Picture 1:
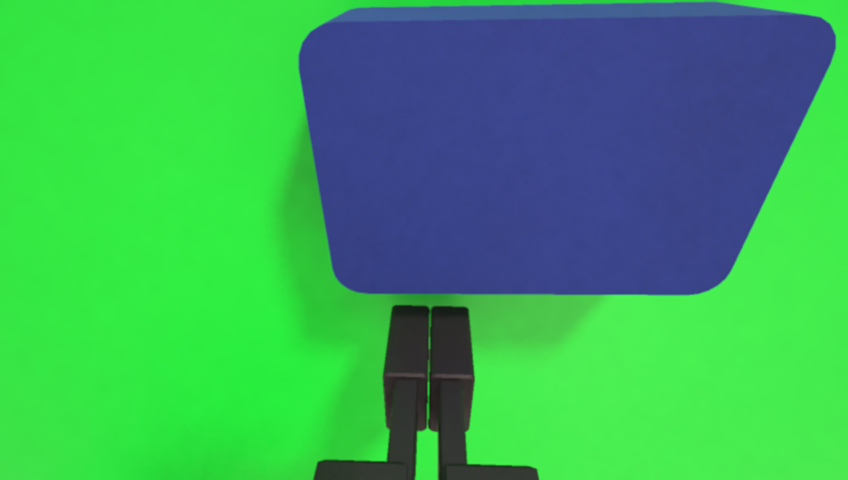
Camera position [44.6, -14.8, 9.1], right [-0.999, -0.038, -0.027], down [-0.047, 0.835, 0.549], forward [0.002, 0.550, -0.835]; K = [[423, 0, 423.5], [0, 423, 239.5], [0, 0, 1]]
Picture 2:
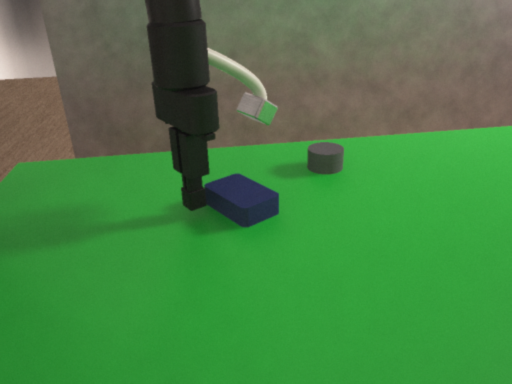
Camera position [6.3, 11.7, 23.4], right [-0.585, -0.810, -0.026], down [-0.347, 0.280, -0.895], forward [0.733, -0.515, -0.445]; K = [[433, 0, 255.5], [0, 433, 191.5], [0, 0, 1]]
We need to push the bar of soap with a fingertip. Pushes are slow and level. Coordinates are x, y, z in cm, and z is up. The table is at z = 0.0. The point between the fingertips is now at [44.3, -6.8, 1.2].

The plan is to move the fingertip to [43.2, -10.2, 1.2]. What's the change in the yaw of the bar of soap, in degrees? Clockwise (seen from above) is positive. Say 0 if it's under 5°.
0

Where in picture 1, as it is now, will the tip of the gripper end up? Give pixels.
[489, 222]
